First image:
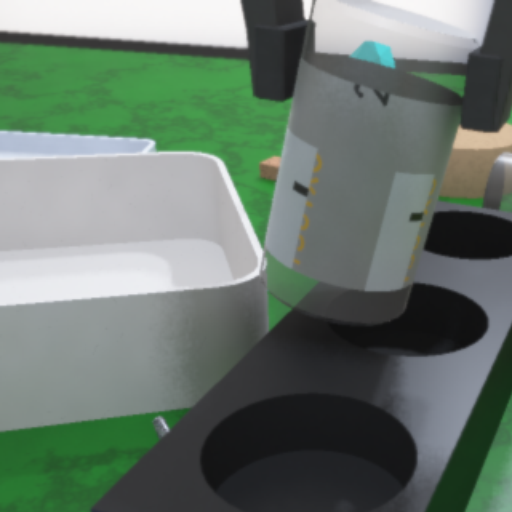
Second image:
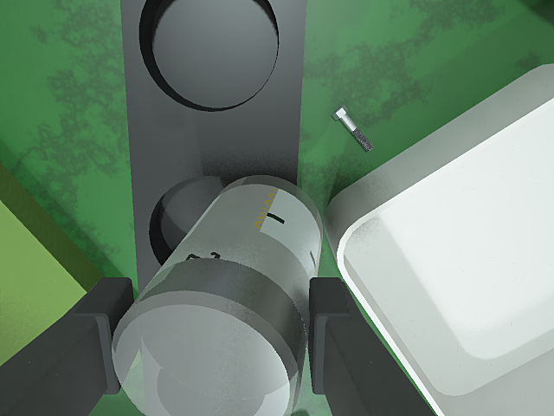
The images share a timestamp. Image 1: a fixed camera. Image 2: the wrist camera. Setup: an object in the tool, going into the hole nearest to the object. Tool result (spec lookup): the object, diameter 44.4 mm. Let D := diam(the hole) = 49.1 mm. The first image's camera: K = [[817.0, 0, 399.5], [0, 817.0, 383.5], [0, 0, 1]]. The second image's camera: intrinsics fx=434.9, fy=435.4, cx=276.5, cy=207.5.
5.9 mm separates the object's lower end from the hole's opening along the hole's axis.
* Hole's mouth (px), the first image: (407, 315)
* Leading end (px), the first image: (332, 293)
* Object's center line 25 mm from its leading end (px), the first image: (351, 213)
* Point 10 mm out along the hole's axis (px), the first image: (409, 285)
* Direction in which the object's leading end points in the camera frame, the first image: [-0.26, 0.85, 0.47]
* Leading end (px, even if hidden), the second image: (265, 227)
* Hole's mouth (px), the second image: (210, 235)
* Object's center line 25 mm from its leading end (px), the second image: (251, 260)
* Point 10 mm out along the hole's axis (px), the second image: (207, 245)
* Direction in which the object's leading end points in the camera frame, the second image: [0.16, -0.39, 0.91]
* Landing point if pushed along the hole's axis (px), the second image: (265, 222)
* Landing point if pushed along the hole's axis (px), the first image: (332, 311)
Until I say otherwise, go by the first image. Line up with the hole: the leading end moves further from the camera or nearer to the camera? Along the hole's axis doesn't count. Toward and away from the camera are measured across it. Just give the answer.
Nearer
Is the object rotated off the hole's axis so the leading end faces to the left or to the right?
Left
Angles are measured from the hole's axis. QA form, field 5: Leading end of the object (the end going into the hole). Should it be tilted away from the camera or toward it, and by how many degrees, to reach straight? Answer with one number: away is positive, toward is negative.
2.7°
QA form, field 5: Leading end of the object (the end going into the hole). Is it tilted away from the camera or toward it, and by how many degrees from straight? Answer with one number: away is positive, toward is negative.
-2.7°
